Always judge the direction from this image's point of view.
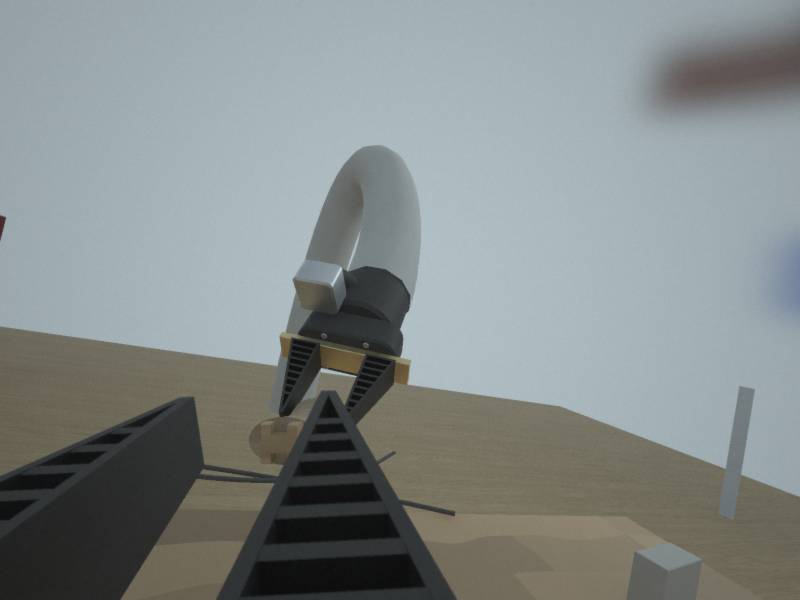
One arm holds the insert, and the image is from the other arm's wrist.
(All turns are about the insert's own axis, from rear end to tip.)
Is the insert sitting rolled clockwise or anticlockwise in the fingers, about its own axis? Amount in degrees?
anticlockwise, 12 degrees
